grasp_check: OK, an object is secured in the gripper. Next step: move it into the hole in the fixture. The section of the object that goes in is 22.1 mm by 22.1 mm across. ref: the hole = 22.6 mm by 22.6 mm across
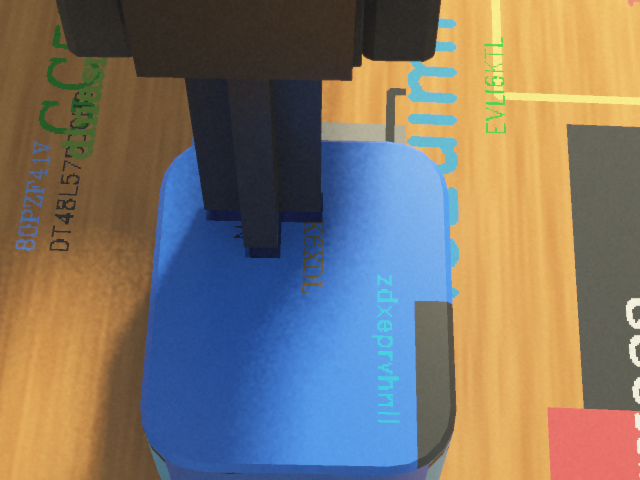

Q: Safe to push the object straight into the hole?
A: Yes. It's lined up and straight, so push it straight in.
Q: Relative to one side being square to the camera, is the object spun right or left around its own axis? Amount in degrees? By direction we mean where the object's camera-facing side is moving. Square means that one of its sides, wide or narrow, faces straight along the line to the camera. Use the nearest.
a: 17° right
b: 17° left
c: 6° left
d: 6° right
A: c
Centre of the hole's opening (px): (264, 206)
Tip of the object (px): (263, 196)
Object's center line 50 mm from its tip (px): (252, 34)
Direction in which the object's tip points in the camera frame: [-0.01, 0.48, 0.88]
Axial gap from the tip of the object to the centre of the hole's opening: 4 mm
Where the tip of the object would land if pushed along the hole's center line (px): (263, 206)
